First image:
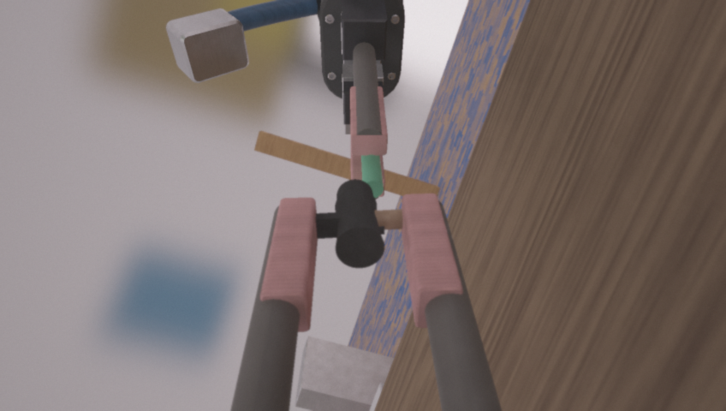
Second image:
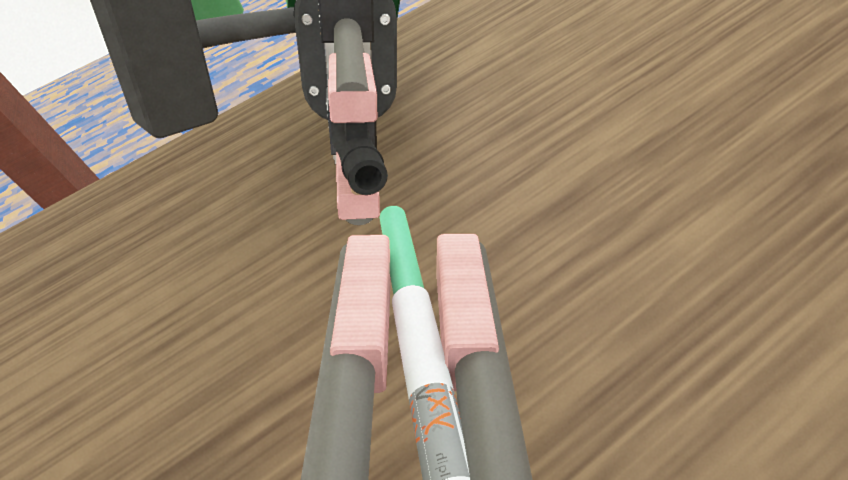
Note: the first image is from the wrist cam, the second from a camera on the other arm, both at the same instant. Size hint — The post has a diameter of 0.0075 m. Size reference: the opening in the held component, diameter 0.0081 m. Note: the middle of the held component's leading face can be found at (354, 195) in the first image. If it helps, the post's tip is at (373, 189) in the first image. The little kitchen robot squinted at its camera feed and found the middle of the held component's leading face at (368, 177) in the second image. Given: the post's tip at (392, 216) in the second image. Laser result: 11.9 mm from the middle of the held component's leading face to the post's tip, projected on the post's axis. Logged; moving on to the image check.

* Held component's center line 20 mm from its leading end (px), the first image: (357, 227)
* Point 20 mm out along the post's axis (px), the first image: (375, 223)
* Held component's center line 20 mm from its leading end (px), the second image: (356, 150)
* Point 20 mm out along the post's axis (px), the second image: (385, 182)
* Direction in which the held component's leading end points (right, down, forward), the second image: [0.28, 0.55, -0.79]
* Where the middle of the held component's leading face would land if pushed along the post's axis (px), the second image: (371, 198)
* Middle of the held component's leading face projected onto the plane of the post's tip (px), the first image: (354, 176)

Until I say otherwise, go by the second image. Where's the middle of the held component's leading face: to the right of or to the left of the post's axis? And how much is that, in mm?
5 mm left

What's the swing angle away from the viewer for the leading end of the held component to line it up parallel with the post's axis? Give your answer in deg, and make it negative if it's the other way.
1

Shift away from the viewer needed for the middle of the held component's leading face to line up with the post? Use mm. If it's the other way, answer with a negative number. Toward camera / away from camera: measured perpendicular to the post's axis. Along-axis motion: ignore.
7

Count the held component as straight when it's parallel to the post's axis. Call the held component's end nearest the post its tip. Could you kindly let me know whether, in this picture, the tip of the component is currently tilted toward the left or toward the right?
The tip is tilted toward the right.

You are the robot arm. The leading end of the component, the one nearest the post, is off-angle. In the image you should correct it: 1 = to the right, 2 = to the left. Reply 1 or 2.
2

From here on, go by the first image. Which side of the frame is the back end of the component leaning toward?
Right

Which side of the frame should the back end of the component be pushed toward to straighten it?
Left

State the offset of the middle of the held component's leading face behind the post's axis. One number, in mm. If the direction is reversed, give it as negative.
-6

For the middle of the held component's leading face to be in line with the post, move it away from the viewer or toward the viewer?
Away

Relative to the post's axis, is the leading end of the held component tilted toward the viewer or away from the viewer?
Away

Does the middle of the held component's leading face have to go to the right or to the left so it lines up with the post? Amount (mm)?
6 mm right

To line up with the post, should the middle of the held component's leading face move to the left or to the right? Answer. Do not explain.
Right
